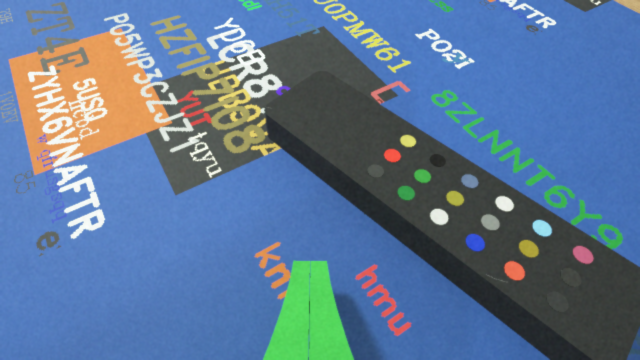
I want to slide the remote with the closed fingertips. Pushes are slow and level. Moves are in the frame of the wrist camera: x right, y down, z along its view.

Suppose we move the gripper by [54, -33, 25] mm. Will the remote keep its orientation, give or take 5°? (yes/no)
yes

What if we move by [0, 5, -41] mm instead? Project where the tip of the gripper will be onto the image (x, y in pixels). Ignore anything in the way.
[305, 335]

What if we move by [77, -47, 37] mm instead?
[470, 160]
